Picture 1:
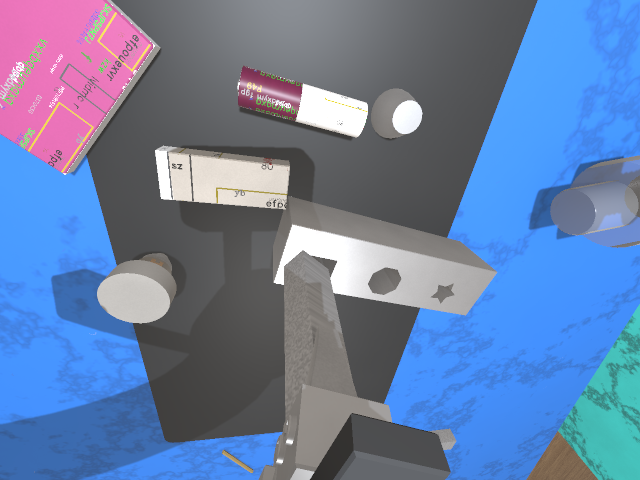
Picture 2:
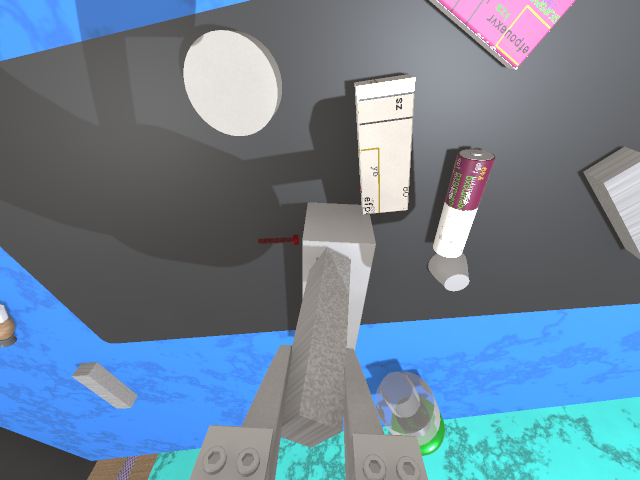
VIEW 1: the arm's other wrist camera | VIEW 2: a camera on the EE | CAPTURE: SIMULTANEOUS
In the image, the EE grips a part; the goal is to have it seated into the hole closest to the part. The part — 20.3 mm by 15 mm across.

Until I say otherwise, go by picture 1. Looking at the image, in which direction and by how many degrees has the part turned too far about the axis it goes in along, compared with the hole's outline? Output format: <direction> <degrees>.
clockwise 27

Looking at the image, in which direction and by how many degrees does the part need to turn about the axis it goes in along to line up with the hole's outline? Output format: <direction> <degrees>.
counterclockwise 27

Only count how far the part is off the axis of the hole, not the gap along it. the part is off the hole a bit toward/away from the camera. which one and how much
toward, 2.7 mm

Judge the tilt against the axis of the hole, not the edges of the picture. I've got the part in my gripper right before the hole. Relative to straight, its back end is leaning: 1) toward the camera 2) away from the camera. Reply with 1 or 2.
2

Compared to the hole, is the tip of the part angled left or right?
Right.

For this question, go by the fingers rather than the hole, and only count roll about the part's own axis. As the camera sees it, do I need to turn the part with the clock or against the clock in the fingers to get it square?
against

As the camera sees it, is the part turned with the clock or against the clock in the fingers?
with

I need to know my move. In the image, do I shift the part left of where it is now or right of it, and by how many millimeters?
Right of it, 5.4 mm
